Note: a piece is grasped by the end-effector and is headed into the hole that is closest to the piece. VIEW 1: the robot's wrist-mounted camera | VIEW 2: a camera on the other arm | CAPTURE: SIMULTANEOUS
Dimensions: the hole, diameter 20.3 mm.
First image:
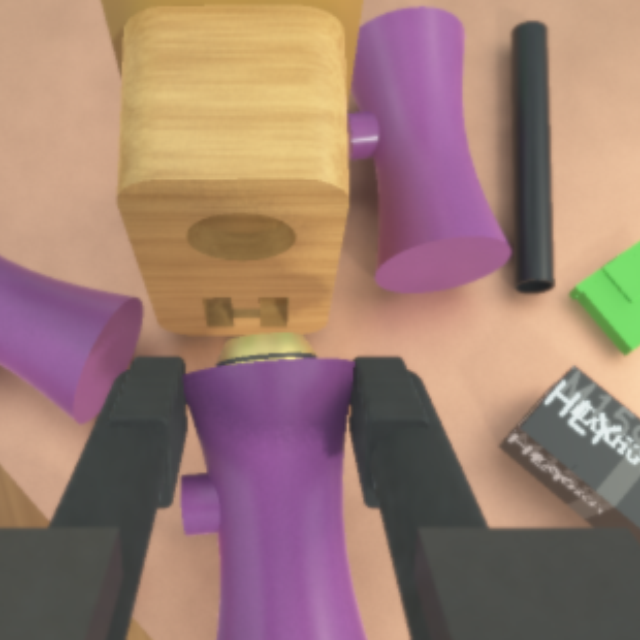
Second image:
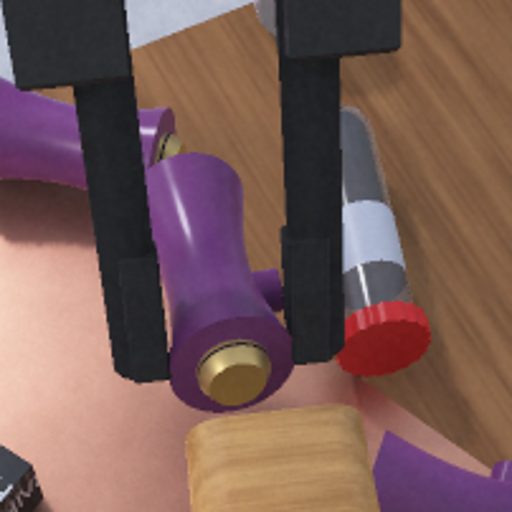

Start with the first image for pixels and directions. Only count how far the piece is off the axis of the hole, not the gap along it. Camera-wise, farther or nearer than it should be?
Nearer
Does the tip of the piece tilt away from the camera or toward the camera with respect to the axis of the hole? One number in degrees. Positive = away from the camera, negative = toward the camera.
-10
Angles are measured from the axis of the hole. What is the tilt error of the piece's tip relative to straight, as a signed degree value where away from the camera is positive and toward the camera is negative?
-10°
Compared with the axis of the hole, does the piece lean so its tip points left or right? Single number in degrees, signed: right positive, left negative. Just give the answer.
-5
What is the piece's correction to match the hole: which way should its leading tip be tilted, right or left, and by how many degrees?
Right, 5 degrees
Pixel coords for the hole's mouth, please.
[241, 238]
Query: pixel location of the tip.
[264, 339]
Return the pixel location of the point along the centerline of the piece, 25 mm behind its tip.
[276, 480]
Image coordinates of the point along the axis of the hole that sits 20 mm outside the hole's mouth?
[240, 340]
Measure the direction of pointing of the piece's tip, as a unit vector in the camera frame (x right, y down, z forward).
[-0.09, -0.99, 0.07]
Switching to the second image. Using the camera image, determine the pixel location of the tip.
[238, 384]
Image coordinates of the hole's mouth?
[267, 461]
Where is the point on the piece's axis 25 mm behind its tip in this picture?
[216, 310]
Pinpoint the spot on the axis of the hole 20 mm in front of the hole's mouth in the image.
[255, 386]
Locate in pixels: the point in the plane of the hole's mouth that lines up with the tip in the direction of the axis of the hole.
[249, 460]
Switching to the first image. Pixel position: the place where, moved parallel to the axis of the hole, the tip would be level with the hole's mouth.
[264, 234]
